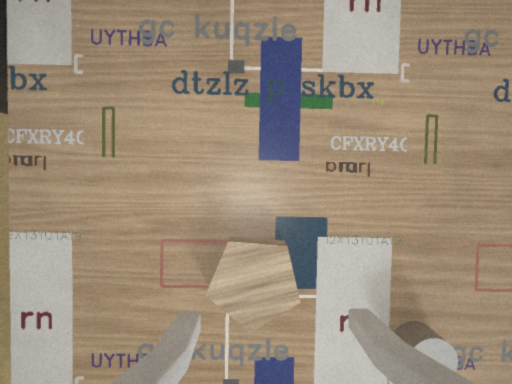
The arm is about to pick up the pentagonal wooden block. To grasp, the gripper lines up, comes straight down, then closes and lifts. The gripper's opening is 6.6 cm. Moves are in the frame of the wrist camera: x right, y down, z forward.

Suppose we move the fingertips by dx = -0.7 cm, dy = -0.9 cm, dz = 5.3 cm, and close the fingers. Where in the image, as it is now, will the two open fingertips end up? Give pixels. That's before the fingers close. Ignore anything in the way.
(205, 270) and (310, 268)

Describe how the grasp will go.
It's held firmly, and lifts cleanly.
